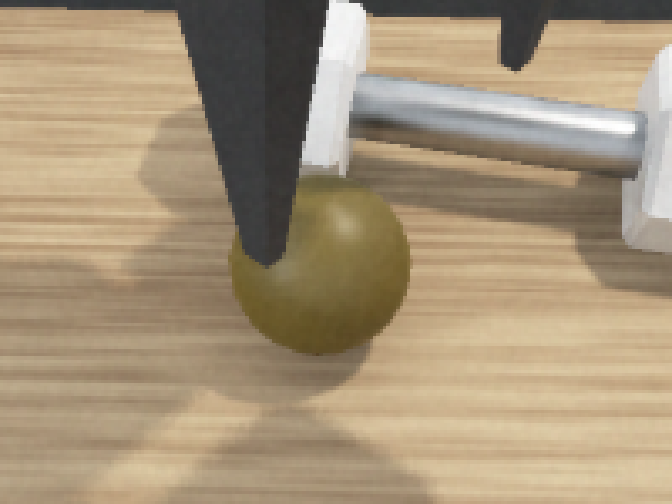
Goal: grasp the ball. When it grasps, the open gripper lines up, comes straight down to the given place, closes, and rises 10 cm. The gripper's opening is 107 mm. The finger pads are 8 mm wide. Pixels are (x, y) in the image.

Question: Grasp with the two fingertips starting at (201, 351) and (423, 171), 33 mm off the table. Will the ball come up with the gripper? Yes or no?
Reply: Yes
